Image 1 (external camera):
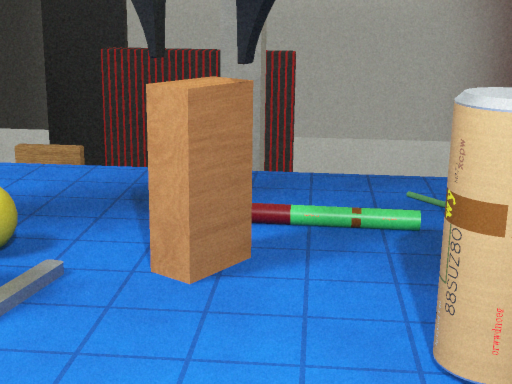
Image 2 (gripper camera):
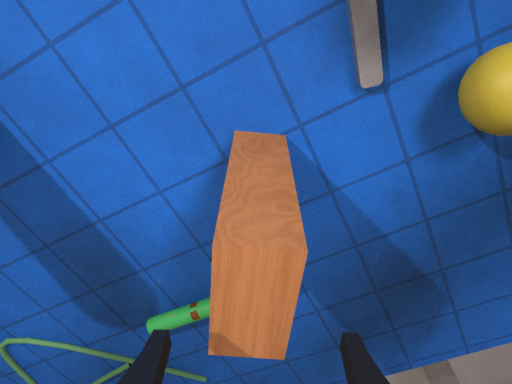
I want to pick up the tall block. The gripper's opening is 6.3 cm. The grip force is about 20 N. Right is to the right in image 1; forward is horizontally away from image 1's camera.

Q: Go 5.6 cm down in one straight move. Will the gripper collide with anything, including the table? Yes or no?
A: No
